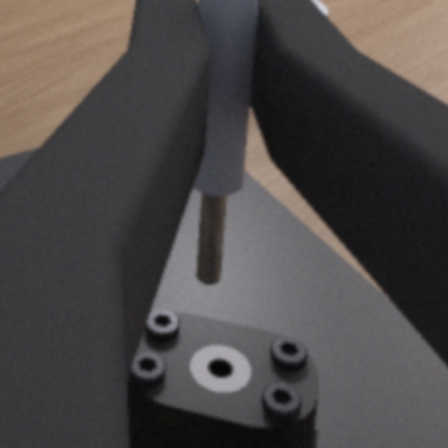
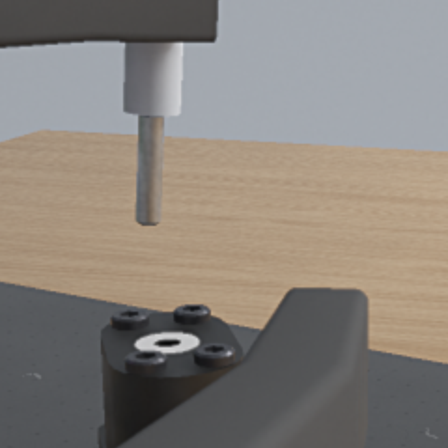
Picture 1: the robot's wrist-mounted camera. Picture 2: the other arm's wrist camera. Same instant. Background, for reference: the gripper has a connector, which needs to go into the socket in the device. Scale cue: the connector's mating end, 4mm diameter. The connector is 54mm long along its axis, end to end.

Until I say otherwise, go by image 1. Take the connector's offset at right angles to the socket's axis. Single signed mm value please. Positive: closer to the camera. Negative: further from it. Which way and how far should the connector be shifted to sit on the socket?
-1.6

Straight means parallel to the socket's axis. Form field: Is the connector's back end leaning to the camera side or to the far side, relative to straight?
The back end leans 4° to the far side.

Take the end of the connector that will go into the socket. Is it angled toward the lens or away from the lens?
Toward the lens

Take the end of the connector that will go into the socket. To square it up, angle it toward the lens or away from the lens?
Away from the lens

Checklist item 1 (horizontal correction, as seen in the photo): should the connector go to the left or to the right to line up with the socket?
Right

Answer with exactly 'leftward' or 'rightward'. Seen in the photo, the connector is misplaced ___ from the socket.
leftward
